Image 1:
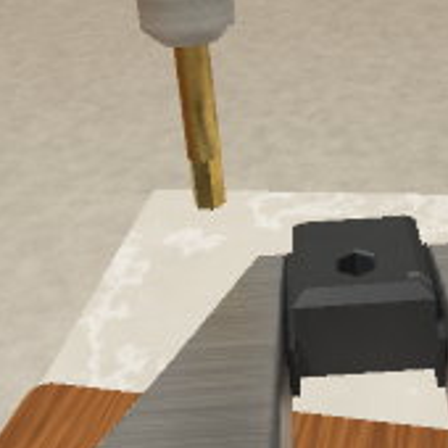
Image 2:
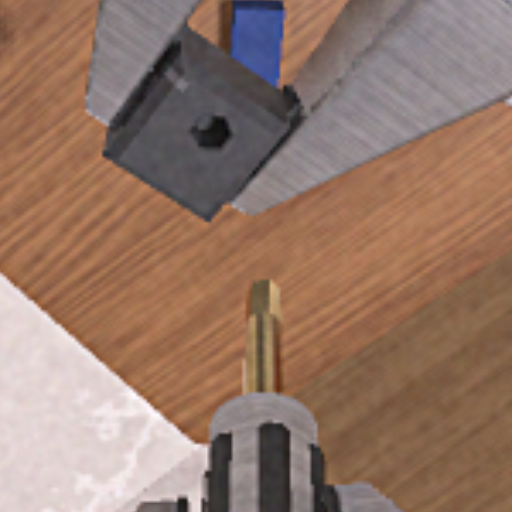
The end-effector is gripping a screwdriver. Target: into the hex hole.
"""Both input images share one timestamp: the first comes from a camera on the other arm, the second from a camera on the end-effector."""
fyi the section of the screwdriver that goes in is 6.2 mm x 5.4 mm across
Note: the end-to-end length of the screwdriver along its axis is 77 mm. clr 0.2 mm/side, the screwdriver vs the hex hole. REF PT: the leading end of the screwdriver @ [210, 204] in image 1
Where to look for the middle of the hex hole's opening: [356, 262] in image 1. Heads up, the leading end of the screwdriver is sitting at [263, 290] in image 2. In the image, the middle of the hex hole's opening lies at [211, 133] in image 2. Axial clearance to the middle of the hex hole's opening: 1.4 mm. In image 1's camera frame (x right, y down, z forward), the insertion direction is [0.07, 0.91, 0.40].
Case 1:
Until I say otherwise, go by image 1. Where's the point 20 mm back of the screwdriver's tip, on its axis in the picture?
[198, 103]

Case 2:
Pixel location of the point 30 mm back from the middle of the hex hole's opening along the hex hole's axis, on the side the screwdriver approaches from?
[346, 96]

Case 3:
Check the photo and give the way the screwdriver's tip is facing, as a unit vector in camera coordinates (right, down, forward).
[0.07, 0.94, 0.32]

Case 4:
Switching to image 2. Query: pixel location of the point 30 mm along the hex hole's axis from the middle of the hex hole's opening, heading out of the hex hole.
[213, 225]

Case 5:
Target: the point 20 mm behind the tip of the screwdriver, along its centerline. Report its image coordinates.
[263, 365]

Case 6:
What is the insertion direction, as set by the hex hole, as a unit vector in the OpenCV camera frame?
[0.00, -0.53, 0.85]

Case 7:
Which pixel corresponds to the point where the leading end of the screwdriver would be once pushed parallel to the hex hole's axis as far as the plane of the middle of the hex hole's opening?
[263, 286]

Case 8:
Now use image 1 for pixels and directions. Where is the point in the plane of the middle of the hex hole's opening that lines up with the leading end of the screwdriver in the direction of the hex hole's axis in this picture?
[211, 210]

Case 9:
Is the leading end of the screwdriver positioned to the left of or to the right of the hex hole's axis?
left

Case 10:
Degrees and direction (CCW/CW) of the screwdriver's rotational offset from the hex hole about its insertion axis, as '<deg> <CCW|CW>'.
20 CCW

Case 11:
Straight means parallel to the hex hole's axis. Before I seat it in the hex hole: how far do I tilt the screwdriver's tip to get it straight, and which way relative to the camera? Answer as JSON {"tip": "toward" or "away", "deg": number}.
{"tip": "away", "deg": 5}

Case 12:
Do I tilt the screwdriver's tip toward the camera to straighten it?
No.

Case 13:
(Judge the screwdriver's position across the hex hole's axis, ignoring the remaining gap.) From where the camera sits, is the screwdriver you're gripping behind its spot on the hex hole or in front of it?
Behind
